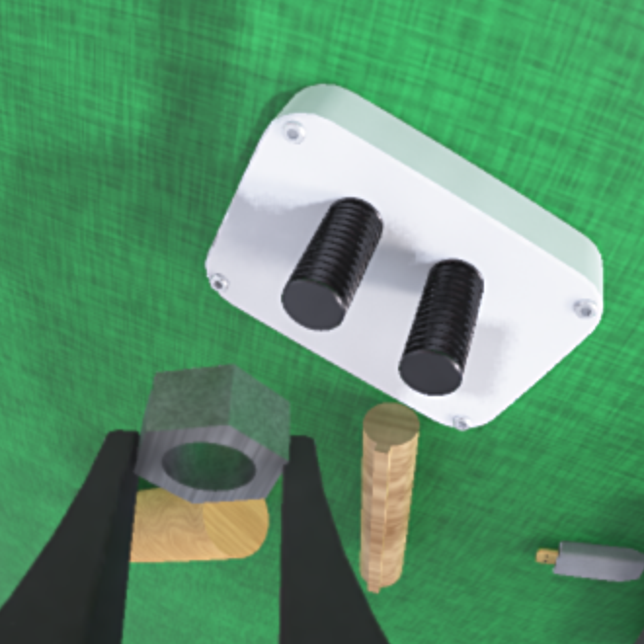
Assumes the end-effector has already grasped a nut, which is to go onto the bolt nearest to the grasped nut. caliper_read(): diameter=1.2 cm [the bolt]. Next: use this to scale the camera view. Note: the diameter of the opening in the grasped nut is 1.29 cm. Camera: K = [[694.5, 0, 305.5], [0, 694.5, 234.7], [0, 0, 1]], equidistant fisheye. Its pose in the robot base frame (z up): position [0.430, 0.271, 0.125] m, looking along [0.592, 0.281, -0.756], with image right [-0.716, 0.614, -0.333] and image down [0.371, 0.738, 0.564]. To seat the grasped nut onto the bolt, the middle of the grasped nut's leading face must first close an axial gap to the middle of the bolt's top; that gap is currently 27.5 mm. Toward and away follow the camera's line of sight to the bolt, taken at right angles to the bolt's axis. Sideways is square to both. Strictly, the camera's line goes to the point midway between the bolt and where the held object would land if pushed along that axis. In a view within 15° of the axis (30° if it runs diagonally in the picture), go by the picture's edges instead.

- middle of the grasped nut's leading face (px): (214, 408)
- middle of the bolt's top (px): (311, 307)
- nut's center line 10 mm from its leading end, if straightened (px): (184, 460)

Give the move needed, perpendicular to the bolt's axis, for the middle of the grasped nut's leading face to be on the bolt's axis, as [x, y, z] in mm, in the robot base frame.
[-2.5, 5.2, 0.0]
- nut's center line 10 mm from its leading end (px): (208, 466)

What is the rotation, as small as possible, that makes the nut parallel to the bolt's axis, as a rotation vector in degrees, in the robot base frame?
[15, 13, 0]
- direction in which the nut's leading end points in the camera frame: [0.00, -0.64, 0.77]
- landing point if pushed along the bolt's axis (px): (282, 290)

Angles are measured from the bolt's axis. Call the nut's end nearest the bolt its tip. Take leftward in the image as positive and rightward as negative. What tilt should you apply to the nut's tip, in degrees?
-19°

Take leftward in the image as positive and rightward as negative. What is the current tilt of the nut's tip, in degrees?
19°
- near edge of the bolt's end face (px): (323, 286)
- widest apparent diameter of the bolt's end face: 67 px
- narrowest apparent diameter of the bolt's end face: 47 px
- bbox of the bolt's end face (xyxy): [280, 280, 343, 332]
